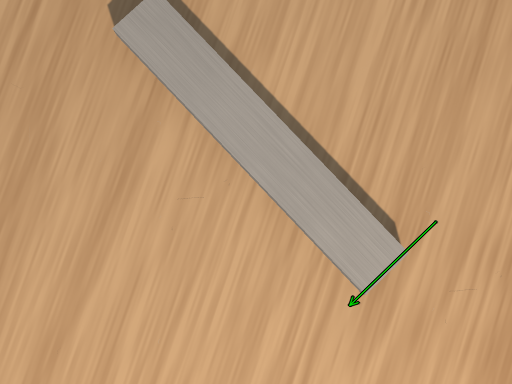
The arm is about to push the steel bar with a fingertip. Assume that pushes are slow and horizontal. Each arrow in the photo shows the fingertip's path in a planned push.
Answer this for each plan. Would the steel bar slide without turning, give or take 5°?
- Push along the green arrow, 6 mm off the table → No
